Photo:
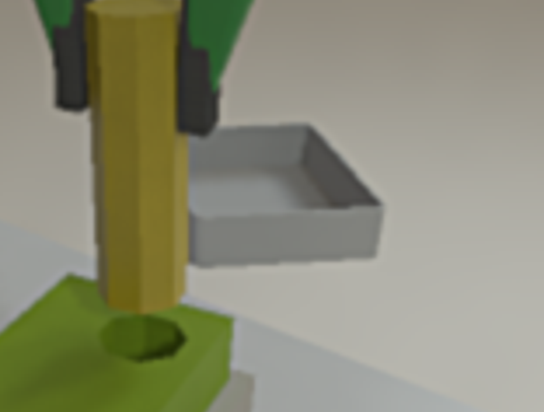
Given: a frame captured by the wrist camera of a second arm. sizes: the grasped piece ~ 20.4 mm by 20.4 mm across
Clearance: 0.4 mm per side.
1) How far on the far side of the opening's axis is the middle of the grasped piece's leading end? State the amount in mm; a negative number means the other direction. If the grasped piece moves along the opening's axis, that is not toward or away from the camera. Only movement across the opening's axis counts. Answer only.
2.0
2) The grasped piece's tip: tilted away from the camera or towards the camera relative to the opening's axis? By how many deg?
0.9° towards
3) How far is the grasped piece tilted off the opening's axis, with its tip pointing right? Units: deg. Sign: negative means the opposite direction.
2.4
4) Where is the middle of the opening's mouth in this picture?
[142, 336]
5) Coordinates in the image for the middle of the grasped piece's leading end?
[141, 291]
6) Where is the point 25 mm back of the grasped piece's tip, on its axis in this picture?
[140, 197]
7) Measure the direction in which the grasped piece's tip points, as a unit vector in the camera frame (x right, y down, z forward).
[0.05, 0.88, 0.48]
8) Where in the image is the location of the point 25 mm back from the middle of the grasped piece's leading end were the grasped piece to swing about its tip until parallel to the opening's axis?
[144, 198]
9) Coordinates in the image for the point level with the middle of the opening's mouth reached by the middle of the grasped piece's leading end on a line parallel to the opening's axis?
[140, 332]
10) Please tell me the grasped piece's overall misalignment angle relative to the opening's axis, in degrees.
2.5
